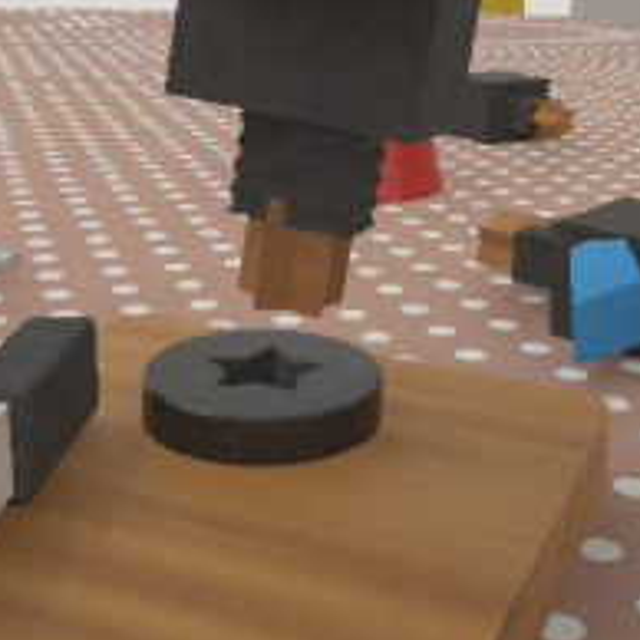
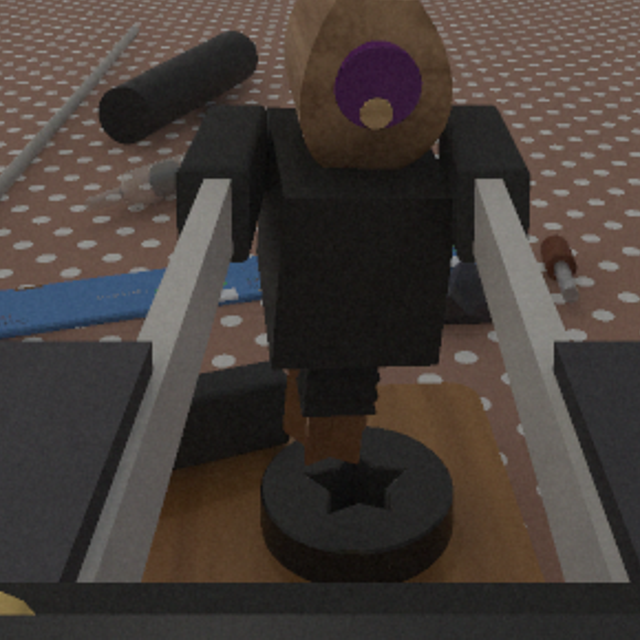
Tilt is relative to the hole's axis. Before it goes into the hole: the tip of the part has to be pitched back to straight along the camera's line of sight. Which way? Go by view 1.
Away from the lens
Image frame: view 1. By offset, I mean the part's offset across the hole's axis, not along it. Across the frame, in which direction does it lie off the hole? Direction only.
right
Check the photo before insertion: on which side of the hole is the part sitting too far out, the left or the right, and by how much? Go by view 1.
The right, 2.9 mm
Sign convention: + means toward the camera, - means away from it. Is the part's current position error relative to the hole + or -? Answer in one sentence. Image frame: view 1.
The error is +.
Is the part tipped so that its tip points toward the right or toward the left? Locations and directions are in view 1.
Its tip points toward the left.
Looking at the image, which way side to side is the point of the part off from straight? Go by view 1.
Left
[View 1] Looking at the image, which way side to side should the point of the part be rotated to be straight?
Right
